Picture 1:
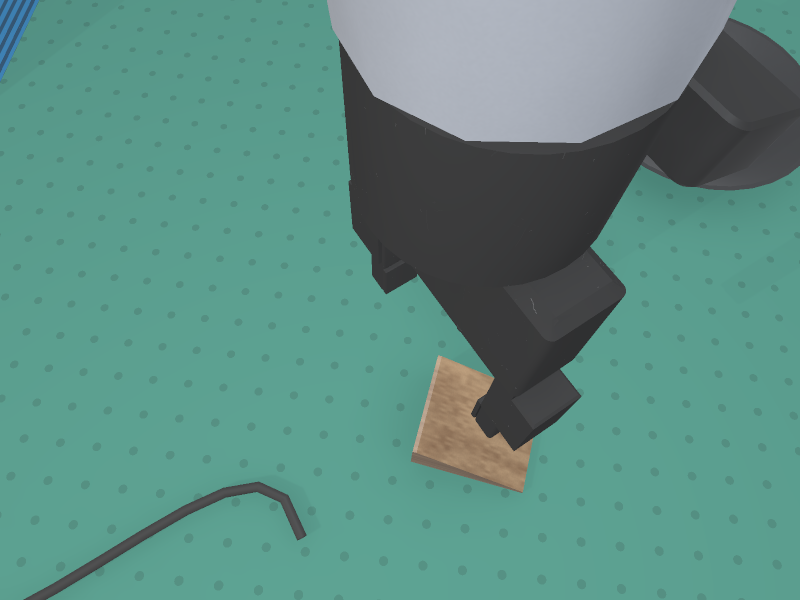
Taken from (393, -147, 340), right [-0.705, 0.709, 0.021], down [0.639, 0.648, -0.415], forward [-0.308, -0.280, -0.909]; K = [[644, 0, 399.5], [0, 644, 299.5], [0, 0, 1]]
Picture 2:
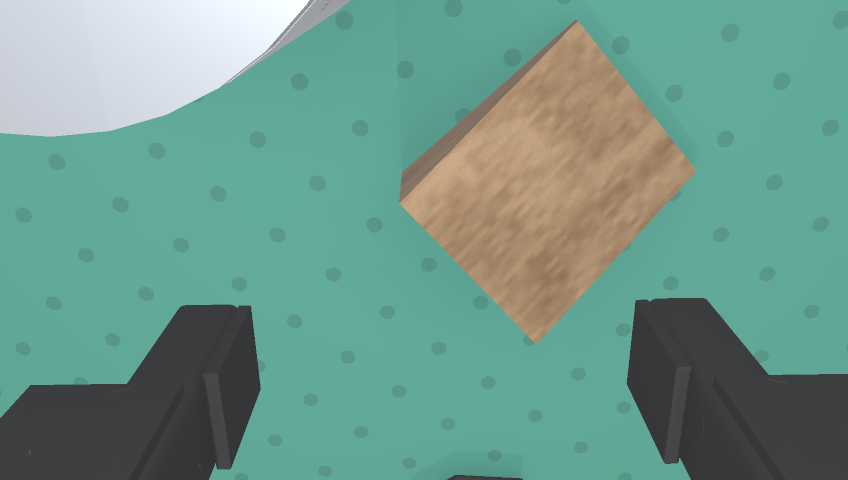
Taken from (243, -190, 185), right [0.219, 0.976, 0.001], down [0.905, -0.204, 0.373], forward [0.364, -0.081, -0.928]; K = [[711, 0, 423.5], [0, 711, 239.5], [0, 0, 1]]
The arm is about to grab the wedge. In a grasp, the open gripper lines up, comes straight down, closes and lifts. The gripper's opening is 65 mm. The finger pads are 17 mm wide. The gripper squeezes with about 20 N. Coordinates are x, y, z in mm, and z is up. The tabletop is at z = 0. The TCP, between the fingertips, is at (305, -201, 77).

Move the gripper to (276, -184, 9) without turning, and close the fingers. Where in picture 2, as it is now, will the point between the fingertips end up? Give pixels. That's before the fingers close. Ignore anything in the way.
(478, 93)

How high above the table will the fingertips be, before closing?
9 mm

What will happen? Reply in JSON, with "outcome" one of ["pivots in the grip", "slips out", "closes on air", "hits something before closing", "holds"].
{"outcome": "slips out"}

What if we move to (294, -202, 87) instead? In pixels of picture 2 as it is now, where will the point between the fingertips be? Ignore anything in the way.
(419, 319)

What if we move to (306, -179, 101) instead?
(602, 411)

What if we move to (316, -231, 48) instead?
(314, 347)

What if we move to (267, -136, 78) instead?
(819, 40)
